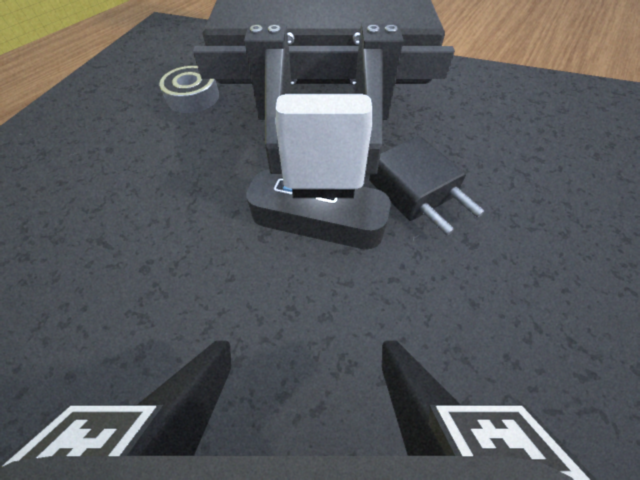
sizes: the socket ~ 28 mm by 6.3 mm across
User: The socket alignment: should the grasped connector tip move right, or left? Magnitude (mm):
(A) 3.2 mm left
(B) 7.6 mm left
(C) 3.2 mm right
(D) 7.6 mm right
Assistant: B

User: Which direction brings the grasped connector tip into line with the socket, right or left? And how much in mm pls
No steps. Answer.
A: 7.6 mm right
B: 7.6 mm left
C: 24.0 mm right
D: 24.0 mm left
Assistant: B

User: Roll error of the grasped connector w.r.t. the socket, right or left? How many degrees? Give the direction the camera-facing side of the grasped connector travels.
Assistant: right, 15 degrees

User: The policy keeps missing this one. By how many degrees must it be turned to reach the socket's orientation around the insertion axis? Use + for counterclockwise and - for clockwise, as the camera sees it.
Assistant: -15°

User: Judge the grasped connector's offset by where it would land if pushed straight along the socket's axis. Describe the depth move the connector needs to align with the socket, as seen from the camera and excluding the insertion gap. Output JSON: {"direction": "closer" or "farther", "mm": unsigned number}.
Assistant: {"direction": "farther", "mm": 2.7}

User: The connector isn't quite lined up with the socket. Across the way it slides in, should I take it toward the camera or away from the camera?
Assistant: away
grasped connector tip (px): (323, 194)
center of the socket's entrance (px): (306, 190)
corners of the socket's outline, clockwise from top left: (279, 179), (337, 191), (334, 201), (275, 189)
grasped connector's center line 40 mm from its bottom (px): (323, 117)
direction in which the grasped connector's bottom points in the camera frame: [0.00, 0.56, 0.83]
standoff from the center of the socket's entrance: 0.2 mm
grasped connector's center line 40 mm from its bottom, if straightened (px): (323, 117)
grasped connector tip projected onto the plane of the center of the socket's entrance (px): (323, 194)
